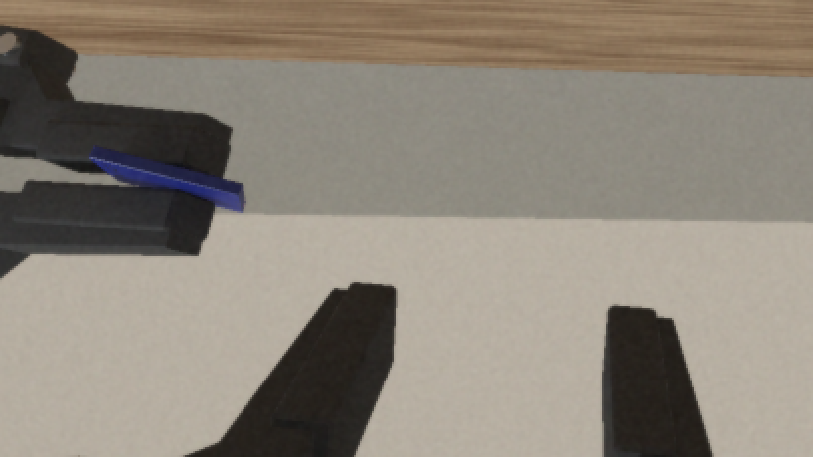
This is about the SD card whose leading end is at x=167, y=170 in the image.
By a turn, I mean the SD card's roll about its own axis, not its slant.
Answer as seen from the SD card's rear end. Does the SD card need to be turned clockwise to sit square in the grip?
yes
